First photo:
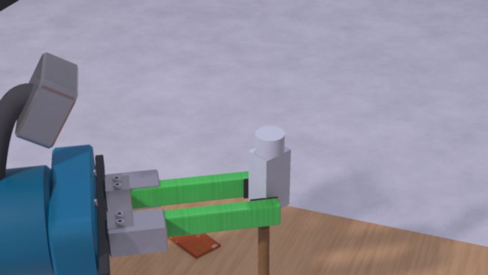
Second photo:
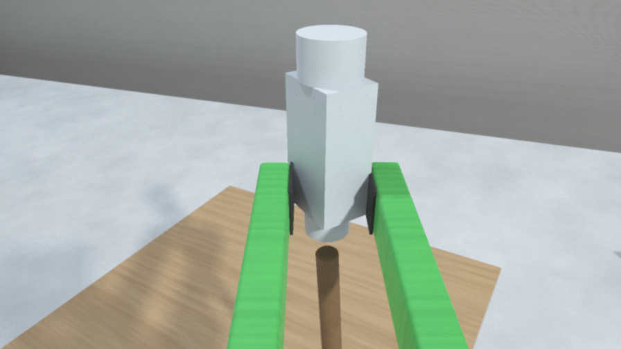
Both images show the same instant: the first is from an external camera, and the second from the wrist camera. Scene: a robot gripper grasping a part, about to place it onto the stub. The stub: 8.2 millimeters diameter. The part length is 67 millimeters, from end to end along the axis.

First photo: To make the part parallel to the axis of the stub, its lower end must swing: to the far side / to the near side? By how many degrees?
3 deg to the near side
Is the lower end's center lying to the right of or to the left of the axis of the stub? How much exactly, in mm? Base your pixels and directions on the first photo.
4 mm right
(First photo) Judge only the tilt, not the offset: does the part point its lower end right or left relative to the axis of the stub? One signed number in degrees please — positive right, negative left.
-1
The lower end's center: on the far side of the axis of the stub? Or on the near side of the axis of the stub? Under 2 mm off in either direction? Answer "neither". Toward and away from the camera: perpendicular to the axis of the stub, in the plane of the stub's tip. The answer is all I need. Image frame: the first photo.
neither
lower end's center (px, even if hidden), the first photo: [268, 216]
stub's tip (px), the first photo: [263, 225]
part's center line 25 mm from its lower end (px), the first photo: [269, 186]
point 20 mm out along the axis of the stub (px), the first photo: [263, 200]
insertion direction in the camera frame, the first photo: [0.01, 0.89, 0.46]
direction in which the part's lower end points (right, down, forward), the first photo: [0.00, 0.86, 0.51]
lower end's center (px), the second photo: [326, 229]
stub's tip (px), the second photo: [326, 251]
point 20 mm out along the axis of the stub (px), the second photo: [324, 203]
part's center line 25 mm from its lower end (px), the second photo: [328, 166]
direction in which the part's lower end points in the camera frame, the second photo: [0.00, 0.87, 0.50]
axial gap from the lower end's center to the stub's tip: 7 mm
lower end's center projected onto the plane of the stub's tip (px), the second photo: [327, 244]
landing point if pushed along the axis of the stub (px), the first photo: [268, 225]
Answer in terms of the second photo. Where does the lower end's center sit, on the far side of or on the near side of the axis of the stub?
far side
